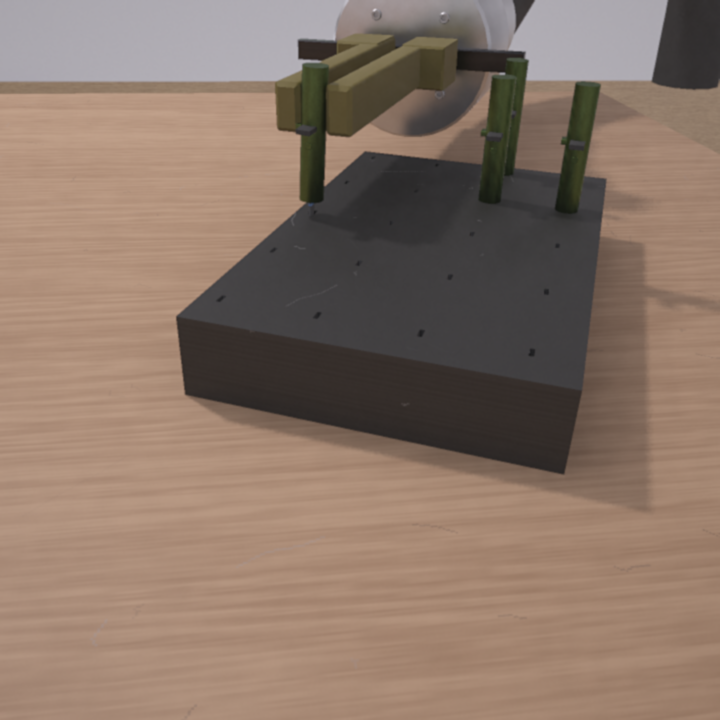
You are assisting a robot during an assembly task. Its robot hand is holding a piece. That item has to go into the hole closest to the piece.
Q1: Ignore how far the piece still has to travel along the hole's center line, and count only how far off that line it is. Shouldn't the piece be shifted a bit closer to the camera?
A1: No
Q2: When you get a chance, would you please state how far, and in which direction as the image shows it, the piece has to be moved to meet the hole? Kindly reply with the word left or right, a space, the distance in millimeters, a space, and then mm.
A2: right 1.2 mm
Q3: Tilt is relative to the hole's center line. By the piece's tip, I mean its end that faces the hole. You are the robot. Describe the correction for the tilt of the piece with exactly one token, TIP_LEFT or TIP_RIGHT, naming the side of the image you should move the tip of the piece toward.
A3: TIP_RIGHT
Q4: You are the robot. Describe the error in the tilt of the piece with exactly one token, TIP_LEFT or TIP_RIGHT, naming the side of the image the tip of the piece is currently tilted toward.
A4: TIP_LEFT
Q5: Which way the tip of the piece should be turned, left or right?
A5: It should be turned to the right.
